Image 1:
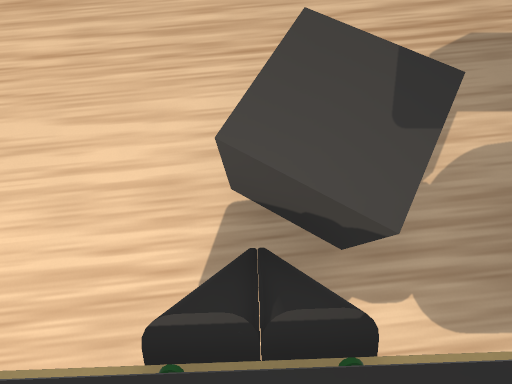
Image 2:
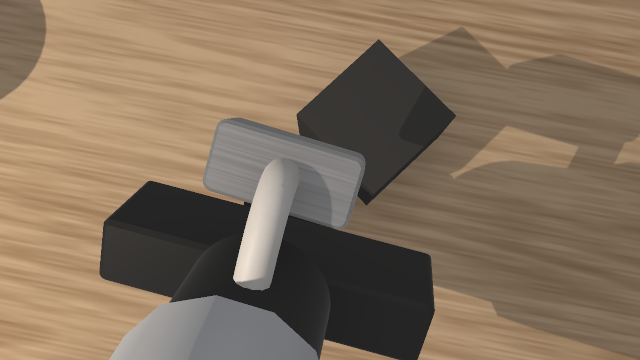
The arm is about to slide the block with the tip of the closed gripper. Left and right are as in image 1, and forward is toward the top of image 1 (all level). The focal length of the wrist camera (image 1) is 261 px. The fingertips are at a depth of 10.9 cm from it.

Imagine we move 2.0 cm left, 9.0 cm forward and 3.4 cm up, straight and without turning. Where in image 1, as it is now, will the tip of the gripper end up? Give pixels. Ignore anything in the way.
(207, 28)

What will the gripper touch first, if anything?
The block

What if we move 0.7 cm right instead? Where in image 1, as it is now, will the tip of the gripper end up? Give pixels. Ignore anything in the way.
(274, 266)
